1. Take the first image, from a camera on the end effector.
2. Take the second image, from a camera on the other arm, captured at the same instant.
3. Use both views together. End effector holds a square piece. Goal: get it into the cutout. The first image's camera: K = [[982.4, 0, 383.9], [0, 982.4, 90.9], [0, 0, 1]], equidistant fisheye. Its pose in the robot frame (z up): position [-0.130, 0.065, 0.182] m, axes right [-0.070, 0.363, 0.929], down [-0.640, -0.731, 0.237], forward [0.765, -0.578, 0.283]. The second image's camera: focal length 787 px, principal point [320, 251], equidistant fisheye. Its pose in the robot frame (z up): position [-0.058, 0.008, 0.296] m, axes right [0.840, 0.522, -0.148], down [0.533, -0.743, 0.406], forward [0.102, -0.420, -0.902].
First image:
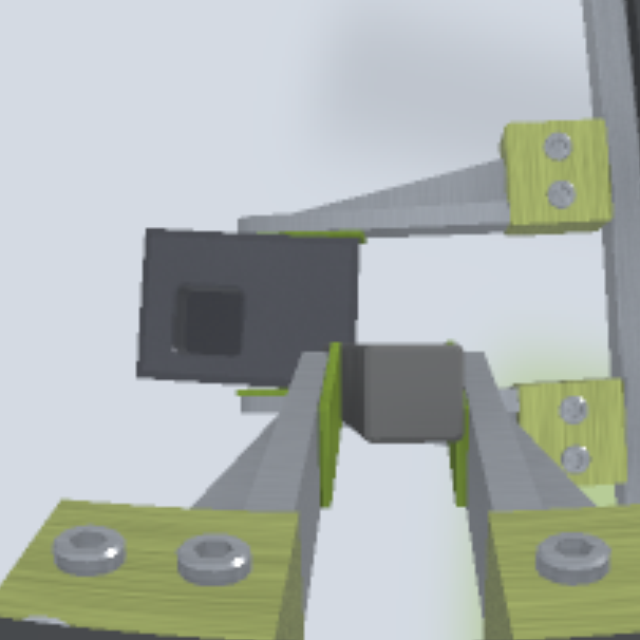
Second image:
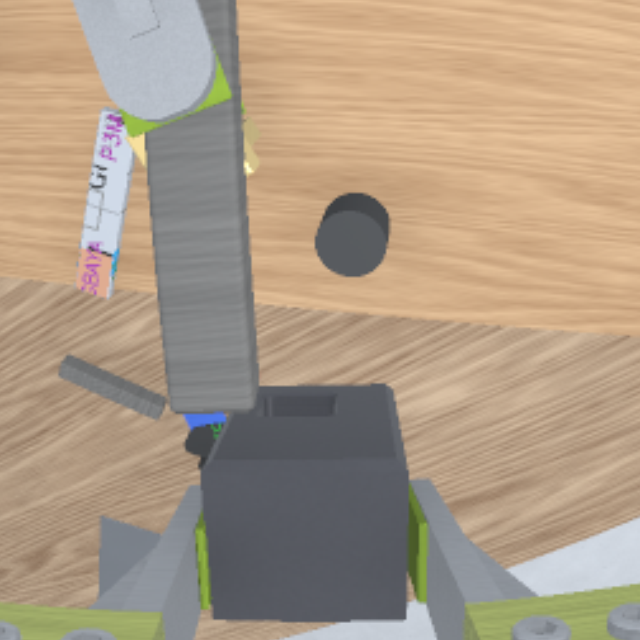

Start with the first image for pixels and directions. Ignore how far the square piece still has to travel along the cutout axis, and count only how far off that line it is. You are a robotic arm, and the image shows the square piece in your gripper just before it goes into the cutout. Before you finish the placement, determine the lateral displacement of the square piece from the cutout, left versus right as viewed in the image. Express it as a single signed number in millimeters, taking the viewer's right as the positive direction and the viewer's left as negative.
+22.4 mm

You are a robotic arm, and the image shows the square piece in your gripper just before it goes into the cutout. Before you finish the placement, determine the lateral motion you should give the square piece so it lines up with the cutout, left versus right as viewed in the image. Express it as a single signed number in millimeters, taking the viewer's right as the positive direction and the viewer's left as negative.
-22.4 mm

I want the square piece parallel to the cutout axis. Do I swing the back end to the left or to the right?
Left

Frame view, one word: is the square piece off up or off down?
down
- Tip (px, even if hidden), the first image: [353, 375]
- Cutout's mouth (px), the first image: [207, 320]
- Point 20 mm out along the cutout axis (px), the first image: [187, 313]
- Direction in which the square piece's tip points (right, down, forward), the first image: [-0.13, 0.25, 0.96]
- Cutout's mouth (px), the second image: [297, 404]
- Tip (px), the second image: [216, 399]
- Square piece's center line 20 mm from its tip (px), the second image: [201, 222]
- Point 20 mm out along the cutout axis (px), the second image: [292, 263]
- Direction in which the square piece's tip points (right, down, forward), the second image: [0.05, 0.98, 0.20]
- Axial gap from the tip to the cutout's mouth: 7.7 mm
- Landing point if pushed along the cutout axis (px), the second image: [220, 462]
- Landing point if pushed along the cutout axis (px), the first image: [353, 374]

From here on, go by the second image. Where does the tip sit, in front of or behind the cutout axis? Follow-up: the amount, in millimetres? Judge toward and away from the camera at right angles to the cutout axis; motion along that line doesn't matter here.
21.6 mm in front

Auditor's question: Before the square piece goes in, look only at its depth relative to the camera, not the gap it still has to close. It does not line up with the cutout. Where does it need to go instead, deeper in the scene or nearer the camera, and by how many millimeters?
Deeper in the scene, 21.6 mm

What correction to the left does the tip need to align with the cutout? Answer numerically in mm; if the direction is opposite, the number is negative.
-10.0

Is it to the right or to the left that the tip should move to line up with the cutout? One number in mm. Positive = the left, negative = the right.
-10.0
